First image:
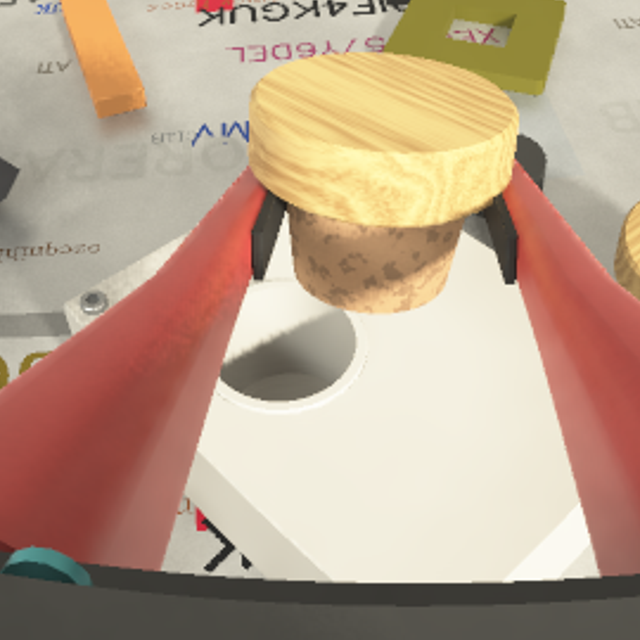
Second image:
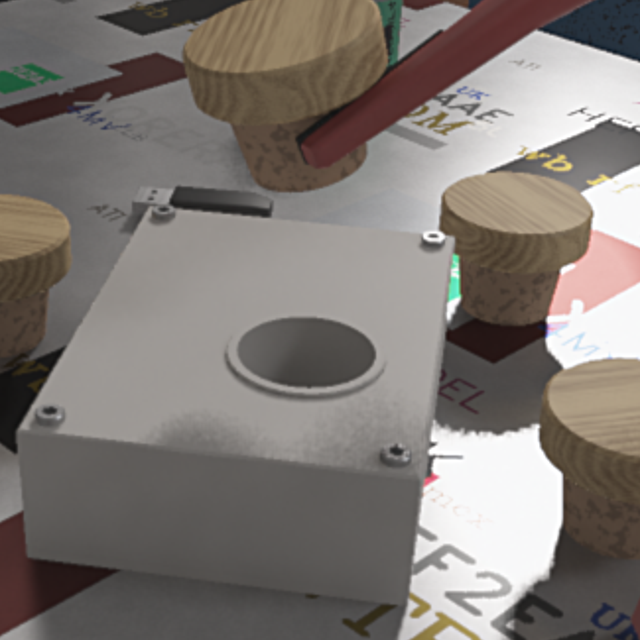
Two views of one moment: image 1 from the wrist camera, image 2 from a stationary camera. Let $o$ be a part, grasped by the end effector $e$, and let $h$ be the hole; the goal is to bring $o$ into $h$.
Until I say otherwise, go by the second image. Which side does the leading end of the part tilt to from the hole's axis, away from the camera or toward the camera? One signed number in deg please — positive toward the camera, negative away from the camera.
-5

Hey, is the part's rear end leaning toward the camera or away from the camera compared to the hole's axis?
toward

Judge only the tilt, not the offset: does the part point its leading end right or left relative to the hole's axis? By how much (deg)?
right, 13 deg

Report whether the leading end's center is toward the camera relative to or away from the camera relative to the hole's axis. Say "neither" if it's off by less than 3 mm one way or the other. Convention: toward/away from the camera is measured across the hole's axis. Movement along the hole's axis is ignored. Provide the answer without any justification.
away

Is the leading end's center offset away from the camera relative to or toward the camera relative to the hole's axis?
away
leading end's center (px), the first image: [370, 269]
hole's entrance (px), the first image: [281, 341]
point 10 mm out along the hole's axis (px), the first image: [278, 310]
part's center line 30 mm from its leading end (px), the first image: [384, 110]
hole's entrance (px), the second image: [306, 351]
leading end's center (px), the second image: [309, 162]
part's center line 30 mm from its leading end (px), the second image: [281, 38]
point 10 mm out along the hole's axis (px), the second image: [308, 312]
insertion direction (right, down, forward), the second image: [-0.04, 0.84, 0.53]
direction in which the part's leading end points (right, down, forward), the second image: [0.20, 0.78, 0.59]
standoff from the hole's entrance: 35.9 mm
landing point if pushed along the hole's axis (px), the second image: [303, 302]
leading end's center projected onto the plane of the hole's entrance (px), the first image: [370, 392]

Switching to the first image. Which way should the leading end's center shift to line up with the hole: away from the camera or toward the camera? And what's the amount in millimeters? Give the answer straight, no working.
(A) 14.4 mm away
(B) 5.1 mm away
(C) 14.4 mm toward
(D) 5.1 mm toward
A

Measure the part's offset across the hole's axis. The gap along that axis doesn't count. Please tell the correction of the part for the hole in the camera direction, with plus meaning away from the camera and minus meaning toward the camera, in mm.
+14.4 mm

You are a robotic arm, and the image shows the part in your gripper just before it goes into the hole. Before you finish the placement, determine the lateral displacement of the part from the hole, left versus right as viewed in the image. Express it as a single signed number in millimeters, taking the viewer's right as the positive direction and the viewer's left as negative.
+17.5 mm

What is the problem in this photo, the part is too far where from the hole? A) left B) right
B

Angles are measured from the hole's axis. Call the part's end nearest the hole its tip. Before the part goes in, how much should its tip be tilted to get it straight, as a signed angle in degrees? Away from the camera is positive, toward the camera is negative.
+13°
